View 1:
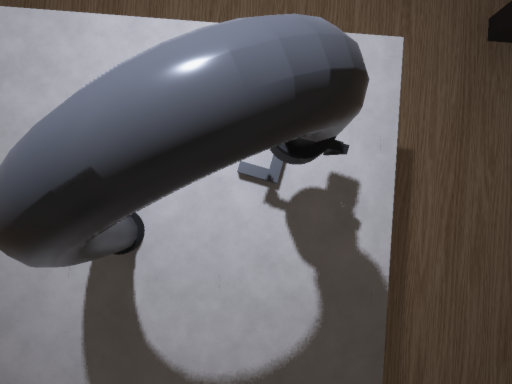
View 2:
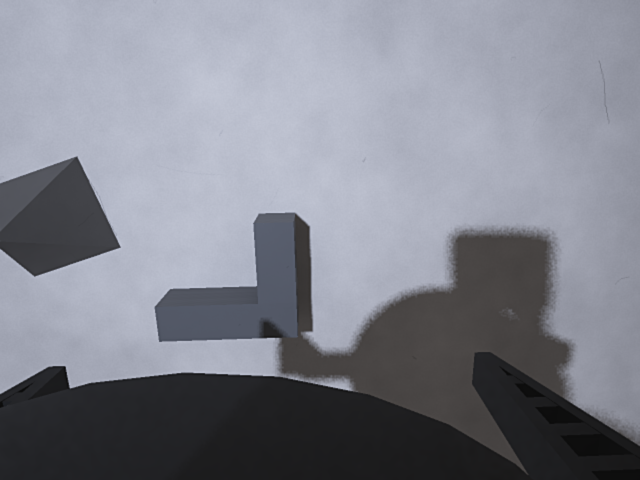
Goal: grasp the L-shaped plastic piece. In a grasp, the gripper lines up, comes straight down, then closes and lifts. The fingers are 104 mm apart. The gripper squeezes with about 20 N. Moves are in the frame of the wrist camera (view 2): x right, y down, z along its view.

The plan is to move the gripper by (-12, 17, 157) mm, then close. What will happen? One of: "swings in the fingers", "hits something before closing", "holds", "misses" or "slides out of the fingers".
hits something before closing

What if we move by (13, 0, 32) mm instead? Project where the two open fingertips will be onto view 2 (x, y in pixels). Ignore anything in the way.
(164, 349) and (475, 339)

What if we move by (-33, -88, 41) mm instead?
(45, 93) and (338, 88)

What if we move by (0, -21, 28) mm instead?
(122, 285) and (442, 276)

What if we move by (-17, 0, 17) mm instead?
(45, 362) and (396, 351)

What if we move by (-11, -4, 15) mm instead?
(63, 349) and (417, 338)

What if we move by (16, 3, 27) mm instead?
(171, 361) and (493, 350)
